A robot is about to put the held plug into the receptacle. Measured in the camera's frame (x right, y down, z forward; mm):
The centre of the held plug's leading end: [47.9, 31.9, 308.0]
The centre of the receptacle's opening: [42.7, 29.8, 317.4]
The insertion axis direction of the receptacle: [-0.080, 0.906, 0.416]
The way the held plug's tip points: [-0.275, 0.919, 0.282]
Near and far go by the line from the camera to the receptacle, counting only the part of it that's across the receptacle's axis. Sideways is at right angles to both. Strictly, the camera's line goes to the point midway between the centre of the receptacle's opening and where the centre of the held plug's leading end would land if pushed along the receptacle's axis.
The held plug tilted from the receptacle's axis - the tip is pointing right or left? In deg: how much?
10° left

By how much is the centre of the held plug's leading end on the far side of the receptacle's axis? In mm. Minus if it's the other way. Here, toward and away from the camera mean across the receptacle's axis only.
-8.1

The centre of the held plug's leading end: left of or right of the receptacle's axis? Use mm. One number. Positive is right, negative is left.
+6.9

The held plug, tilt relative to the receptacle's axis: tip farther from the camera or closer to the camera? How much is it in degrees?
10° closer
